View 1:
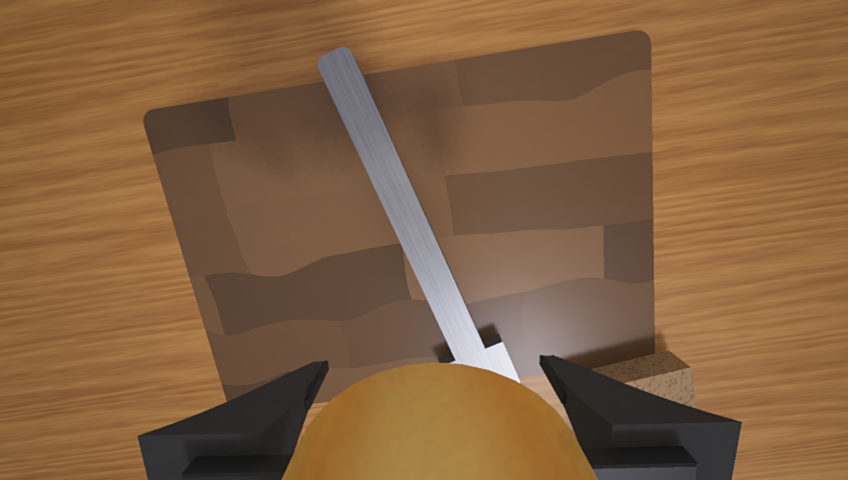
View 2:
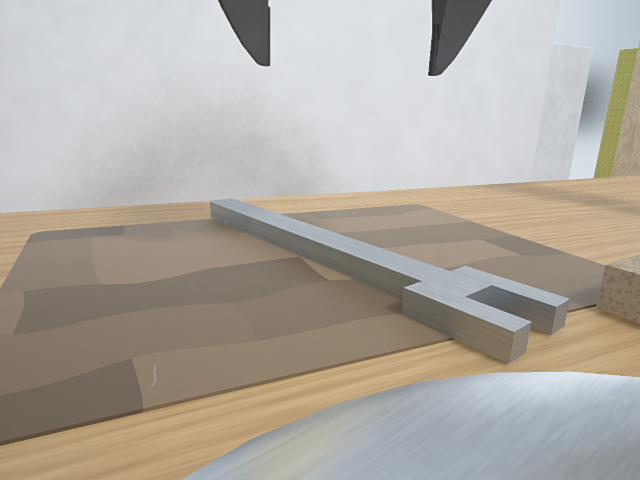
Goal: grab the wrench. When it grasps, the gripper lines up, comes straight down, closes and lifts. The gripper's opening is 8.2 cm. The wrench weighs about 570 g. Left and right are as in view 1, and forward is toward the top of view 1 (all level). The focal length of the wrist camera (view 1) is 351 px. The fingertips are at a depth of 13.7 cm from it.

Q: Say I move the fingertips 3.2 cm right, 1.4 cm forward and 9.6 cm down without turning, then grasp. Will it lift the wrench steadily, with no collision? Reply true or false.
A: false
